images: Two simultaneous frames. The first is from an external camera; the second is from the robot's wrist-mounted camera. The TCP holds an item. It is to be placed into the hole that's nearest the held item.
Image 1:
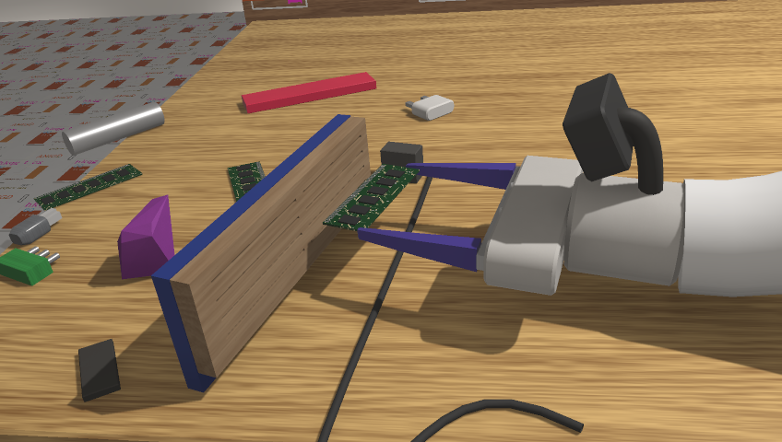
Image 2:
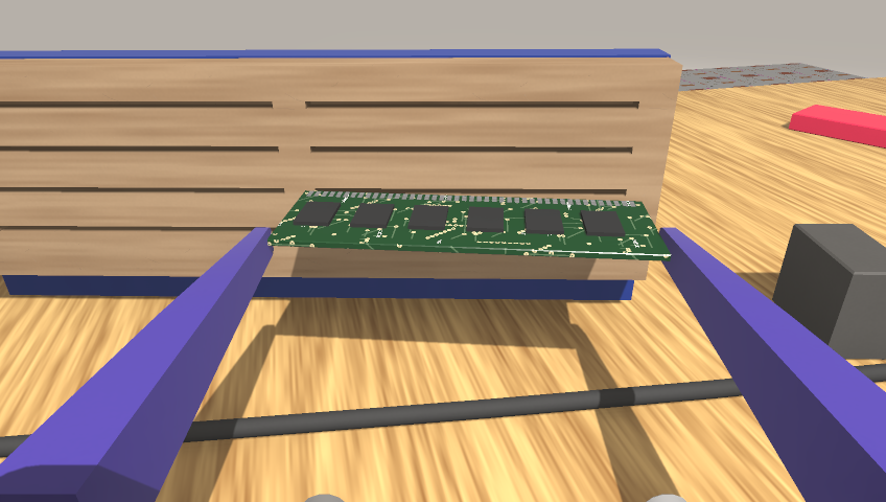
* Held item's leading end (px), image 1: x=354, y=191
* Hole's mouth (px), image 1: x=338, y=193
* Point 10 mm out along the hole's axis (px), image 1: x=350, y=195
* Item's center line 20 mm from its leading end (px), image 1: x=379, y=196
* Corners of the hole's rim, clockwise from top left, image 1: x=363, y=165, x=363, y=168, x=309, y=226, x=309, y=223
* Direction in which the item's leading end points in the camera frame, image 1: [-0.90, -0.17, 0.40]
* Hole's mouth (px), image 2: x=469, y=192
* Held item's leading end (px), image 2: x=469, y=198
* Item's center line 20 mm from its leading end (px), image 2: x=466, y=229
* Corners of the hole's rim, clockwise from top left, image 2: x=320, y=188, x=620, y=189, x=619, y=196, x=321, y=195
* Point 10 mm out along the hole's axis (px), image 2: x=470, y=205
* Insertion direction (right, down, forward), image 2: [0.03, -0.46, 0.89]
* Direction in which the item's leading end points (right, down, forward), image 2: [0.08, -0.46, 0.89]
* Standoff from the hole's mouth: 13.5 mm
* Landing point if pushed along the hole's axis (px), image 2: x=469, y=180
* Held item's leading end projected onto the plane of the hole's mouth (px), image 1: x=337, y=189
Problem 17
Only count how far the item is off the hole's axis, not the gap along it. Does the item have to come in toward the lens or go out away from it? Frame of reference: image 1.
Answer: out
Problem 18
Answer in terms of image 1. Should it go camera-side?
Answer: No.
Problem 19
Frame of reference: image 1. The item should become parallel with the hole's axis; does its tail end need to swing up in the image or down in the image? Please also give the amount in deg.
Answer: 2° up
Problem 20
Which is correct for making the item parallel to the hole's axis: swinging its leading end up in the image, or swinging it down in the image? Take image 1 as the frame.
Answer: Down
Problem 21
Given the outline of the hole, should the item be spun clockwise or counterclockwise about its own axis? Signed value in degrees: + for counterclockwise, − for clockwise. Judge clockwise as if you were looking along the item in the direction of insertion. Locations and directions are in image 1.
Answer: 0
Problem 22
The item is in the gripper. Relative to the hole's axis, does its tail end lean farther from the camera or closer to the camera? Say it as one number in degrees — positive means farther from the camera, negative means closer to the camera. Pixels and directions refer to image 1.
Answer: -3
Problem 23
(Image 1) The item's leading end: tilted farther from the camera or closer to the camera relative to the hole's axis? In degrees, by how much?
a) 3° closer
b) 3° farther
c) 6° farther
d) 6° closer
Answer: b
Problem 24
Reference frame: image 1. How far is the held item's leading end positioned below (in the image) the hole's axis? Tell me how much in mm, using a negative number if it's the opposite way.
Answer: -3.0
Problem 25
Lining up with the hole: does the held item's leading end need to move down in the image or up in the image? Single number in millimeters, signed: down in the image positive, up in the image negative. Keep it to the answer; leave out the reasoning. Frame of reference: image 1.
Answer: 3.0
